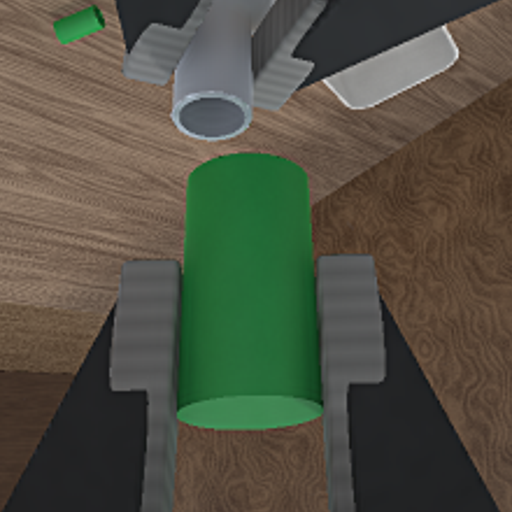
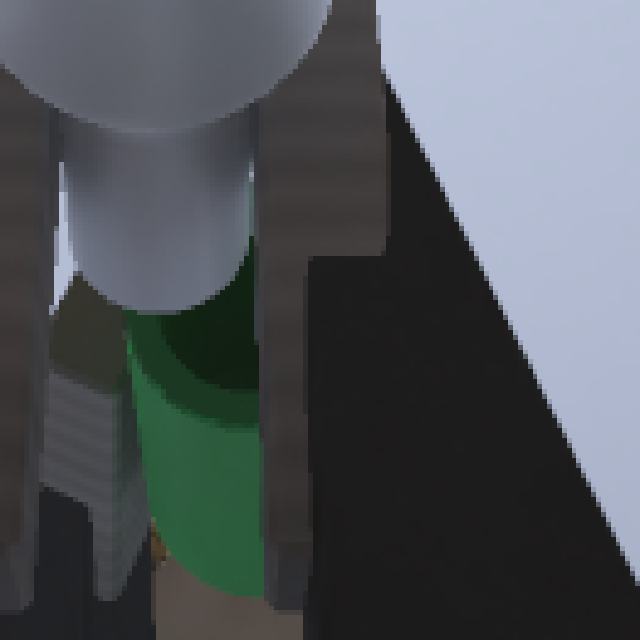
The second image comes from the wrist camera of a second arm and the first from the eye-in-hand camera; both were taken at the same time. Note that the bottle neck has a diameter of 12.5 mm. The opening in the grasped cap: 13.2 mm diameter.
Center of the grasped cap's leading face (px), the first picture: [247, 181]
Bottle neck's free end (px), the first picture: [211, 117]
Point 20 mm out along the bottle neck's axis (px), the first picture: [207, 236]
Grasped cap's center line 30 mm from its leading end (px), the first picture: [250, 401]
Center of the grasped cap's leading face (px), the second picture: [246, 295]
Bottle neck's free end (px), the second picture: [159, 226]
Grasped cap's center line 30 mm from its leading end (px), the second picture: [252, 467]
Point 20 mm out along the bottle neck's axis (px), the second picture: [163, 380]
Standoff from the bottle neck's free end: 9.7 mm
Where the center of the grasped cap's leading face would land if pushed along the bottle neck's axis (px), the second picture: [249, 217]
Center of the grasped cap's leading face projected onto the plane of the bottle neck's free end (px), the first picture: [247, 128]
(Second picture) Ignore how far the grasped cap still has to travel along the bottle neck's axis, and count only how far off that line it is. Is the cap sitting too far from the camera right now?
Yes
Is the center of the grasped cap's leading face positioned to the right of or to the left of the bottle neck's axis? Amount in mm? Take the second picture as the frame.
Right, 6.1 mm
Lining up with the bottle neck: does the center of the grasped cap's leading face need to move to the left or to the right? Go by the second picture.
Left
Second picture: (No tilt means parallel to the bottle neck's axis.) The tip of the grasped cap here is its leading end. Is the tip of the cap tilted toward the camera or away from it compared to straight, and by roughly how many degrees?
Toward the camera, 4°
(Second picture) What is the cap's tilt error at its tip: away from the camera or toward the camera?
The tip is off by 4° toward the camera.
